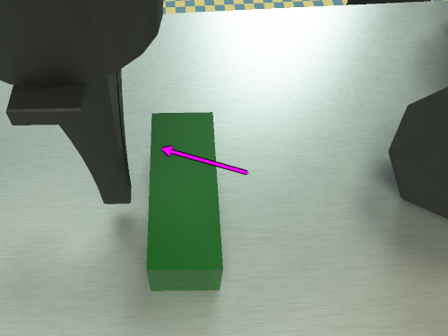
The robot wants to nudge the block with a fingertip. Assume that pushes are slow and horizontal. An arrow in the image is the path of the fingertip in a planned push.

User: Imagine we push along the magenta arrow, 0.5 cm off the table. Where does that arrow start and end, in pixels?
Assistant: From (246, 172) to (163, 149)

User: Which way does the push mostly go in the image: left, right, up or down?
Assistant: left

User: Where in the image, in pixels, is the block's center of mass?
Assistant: (183, 196)

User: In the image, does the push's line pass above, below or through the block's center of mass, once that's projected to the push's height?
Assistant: Above it

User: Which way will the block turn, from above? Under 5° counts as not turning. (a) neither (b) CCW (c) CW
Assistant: b
